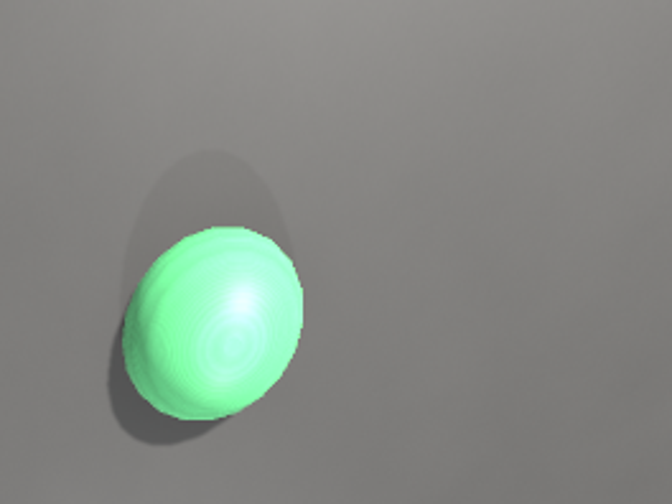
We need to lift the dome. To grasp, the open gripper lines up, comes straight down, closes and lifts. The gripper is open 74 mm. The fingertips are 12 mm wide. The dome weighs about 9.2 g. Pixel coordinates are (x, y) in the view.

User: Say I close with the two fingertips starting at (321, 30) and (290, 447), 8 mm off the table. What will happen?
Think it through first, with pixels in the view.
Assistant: Way in: clear.
The fingers overlap it by 8 mm from their tips.
They only catch its edge, so the first finger pushes it aside.
Answer: A finger catches its edge, and pushes it aside.
